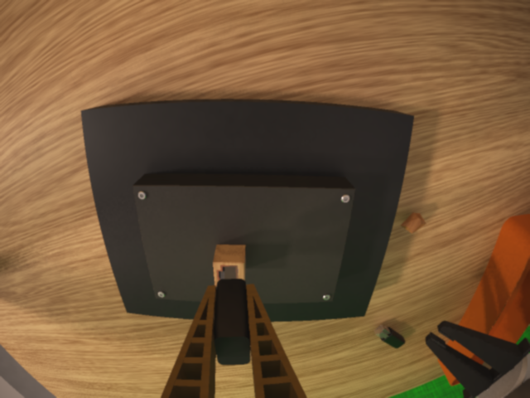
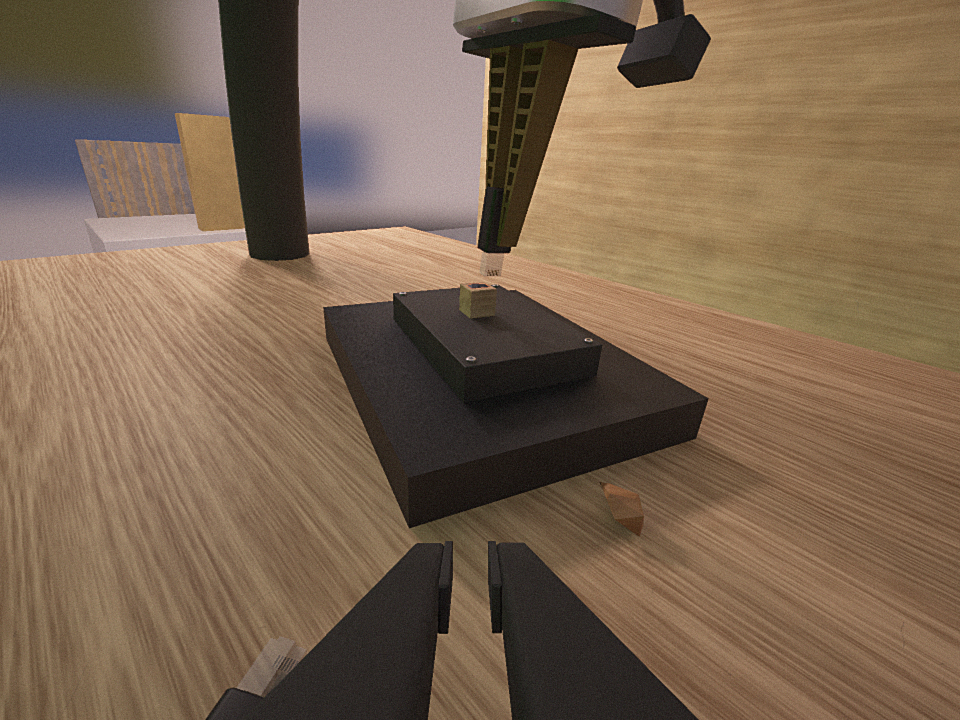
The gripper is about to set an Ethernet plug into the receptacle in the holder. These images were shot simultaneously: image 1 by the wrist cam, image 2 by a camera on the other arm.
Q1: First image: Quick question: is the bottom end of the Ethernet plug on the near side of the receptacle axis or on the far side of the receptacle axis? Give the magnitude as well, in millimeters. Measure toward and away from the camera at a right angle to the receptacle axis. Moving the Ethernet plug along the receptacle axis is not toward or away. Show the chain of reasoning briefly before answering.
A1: The first image: tip at [232, 275], receptacle at [229, 275]
The second image: tip at [489, 274], receptacle at [478, 286]
Let g be the gap along the axis, d the offset away from the first image's camera, and s the offset to the right in the first image
s ≈ 1.4 mm
In the first image it looks -0.4 mm out along the axis: 0.64 g + 0.77 d - 0.01 s = -0.4
In the second image it looks 7.3 mm out along the axis: 0.96 g - 0.1 d - 0.26 s = 7.3
Solving: g = 7.3 mm, d = -6.6 mm
Answer: 6.6 mm to the near side
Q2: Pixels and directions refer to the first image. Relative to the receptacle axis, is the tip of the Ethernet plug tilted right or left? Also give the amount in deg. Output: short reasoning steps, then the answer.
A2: Tip at [232, 275]
30 mm back along its center line: [232, 315]
If it were straight, that would be at [228, 318]
The difference has a component of 3.9 px right
At about 2.38 px/mm, that's 3.9 / 2.38 = 1.6 mm
Its rear end leans asin(1.6 / 30) = 3° that way, so its tip points left
Answer: 3° left
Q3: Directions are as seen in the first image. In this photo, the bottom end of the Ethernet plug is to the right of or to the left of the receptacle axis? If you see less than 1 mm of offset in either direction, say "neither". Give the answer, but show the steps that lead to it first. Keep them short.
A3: Tip at [232, 275], receptacle at [229, 275]
Gap along the axis ≈ 7.3 mm
Pushed straight in, it lands at [232, 266]
Its miss has a component of 2.7 px right
Scale that way ≈ 1.87 px/mm
Offset = 2.7 / 1.87 = 1.4 mm
Answer: Right
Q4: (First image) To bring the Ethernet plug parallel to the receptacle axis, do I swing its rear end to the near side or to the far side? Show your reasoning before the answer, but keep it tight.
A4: Tip at [232, 275]
30 mm back along its center line: [232, 315]
If it were straight, that would be at [228, 318]
The difference has a component of 3.4 px to the near side
At about 1.54 px/mm, that's 3.4 / 1.54 = 2.2 mm
Its rear end leans asin(2.2 / 30) = 4° that way, so its tip points to the far side
Answer: Far side
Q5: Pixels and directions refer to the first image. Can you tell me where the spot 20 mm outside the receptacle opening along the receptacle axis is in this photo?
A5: [226, 301]
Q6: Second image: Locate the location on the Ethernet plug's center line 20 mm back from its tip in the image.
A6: [495, 242]
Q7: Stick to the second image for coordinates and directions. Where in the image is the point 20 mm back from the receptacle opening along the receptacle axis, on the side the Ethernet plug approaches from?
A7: [480, 253]
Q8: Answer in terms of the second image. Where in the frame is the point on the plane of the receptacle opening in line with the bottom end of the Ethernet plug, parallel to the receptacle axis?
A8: [489, 286]
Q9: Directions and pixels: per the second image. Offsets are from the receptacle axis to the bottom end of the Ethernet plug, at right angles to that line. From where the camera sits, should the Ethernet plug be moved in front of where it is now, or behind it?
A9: in front
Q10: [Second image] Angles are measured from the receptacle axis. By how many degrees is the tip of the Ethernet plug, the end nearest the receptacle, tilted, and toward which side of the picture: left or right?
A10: 5° to the left
